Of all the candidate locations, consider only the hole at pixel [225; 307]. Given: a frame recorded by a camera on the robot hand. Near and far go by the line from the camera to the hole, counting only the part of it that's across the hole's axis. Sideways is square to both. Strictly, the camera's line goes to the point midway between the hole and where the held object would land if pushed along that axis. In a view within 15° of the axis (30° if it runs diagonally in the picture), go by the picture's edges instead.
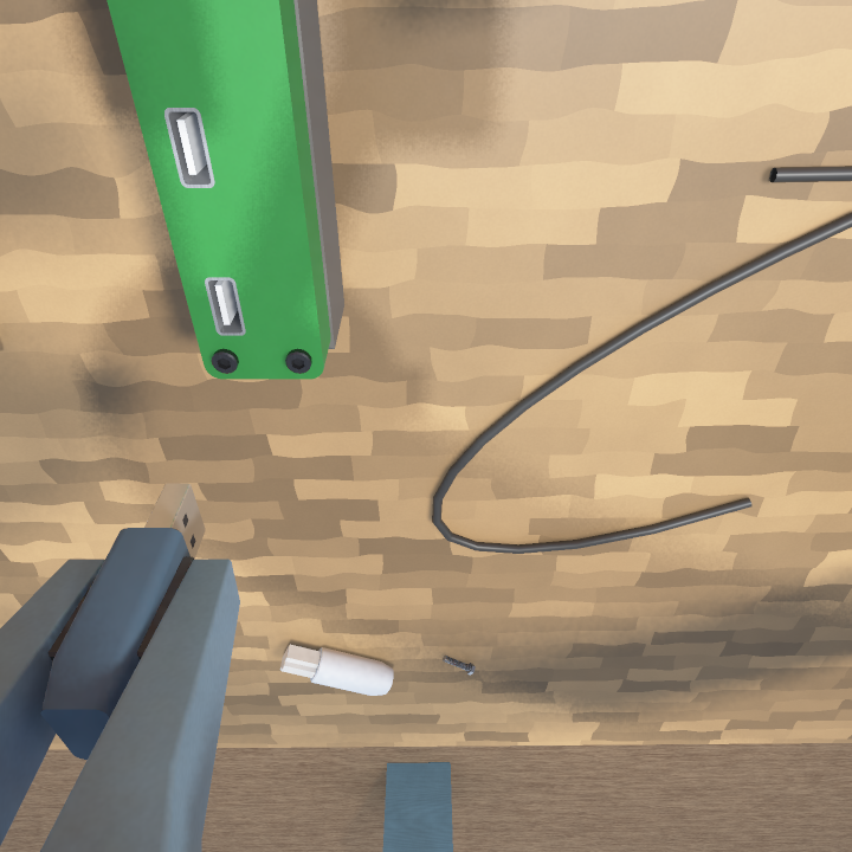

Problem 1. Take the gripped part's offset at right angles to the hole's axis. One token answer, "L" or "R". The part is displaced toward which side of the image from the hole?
R
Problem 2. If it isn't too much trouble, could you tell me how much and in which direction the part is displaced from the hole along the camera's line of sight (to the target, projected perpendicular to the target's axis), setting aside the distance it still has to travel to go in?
13 mm away from the camera
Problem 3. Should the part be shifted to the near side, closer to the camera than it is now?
Yes
